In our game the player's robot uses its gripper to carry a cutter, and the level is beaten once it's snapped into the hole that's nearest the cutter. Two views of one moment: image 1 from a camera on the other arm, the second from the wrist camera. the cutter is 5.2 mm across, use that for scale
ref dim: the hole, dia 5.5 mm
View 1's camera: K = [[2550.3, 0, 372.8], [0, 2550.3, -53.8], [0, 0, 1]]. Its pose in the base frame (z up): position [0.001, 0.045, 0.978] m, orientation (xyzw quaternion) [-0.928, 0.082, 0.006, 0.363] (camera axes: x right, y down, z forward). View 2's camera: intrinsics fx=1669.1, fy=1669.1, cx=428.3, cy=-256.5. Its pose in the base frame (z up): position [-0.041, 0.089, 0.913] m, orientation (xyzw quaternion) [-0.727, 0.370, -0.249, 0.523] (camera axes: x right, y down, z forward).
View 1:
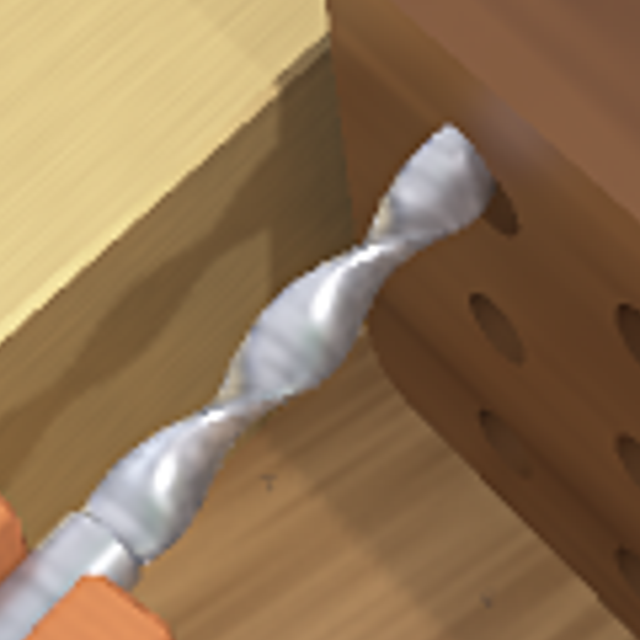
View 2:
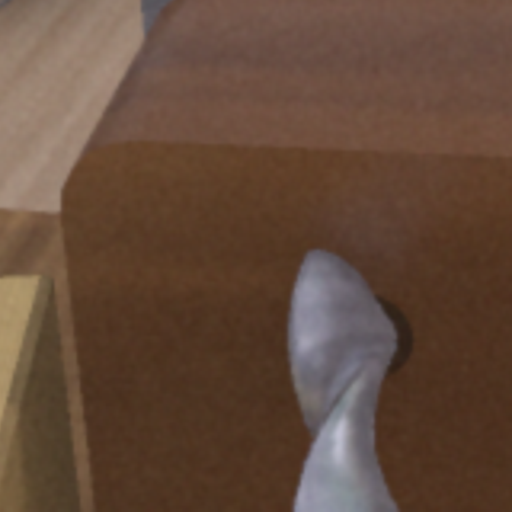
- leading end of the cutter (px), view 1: (470,159)
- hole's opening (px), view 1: (488,198)
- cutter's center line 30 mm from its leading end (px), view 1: (121,529)
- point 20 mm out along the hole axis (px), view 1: (219,388)
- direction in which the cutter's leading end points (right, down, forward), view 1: [0.63, -0.61, 0.47]
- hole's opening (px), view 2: (360,336)
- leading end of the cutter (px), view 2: (339,285)
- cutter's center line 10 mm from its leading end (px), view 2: (347,431)
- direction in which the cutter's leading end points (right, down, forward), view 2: [-0.09, -0.35, 0.93]
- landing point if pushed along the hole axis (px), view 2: (341,278)
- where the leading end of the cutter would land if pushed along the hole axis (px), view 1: (477,154)
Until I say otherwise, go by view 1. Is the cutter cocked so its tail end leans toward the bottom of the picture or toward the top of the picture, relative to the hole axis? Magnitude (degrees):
down, 11°
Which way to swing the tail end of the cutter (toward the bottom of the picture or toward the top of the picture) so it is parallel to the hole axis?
up
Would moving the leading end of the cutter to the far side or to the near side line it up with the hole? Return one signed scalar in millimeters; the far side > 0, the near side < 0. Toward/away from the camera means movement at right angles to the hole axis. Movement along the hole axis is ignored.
2.5
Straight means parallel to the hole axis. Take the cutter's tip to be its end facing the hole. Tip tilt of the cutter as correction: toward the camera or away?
As correction, the tip should be tilted 5° toward the camera.
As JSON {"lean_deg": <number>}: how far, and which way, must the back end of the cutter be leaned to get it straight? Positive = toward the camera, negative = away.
{"lean_deg": -5}
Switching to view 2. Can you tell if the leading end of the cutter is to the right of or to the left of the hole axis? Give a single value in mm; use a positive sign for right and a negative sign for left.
-1.6
